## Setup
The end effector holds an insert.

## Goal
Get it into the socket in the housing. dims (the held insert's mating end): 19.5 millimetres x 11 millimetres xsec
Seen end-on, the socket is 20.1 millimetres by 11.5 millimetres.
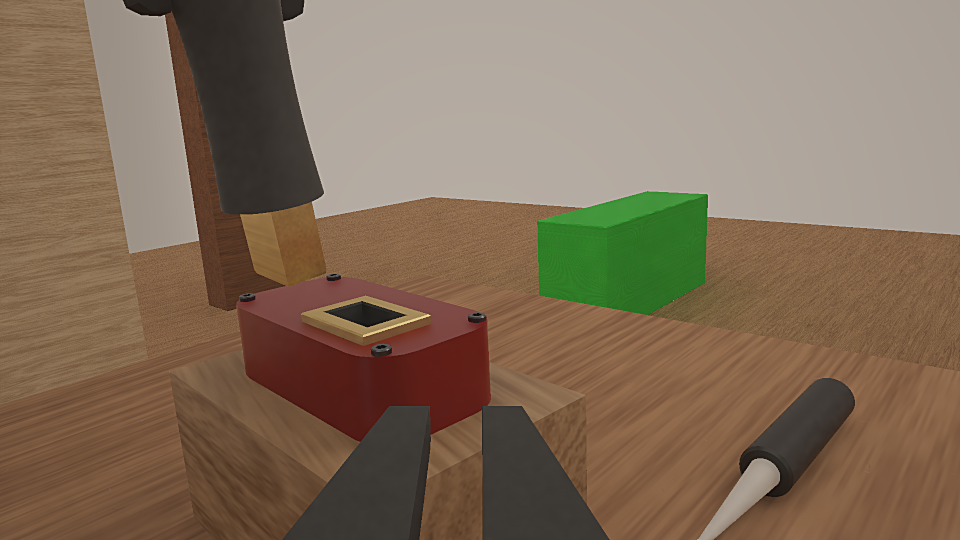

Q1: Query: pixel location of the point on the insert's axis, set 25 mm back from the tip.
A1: (268, 180)
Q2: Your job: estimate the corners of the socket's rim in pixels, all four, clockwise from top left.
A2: (325, 311), (361, 301), (404, 315), (367, 326)
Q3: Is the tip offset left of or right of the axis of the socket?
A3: Left
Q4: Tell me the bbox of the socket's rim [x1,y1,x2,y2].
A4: [325, 301, 404, 326]
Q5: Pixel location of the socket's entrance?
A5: (364, 313)
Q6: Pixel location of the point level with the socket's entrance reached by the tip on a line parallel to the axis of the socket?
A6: (295, 317)
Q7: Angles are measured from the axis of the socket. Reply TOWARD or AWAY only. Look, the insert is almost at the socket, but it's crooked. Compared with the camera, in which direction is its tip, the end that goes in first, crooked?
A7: AWAY
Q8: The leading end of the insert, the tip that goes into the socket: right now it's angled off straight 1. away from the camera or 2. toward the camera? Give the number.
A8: 1
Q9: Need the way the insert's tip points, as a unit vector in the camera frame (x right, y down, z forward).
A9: [0.12, 0.93, 0.34]
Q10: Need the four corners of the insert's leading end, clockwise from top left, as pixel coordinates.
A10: (257, 273), (292, 261), (325, 273), (288, 286)
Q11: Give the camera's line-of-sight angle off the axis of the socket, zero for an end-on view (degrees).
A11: 73
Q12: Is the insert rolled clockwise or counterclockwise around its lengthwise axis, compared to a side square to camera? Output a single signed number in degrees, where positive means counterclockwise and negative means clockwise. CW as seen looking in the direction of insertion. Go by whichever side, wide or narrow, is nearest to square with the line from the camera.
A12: 23
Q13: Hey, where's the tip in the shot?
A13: (290, 273)
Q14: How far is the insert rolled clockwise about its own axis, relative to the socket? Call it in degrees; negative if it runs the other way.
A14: 2
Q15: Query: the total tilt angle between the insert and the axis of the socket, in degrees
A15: 8
